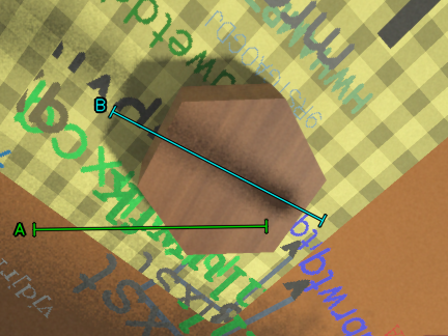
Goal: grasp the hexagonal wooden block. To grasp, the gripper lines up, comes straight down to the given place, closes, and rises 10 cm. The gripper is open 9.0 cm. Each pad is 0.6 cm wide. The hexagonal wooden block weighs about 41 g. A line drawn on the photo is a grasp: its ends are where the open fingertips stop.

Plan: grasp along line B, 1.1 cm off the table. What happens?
It's held firmly, and lifts cleanly.
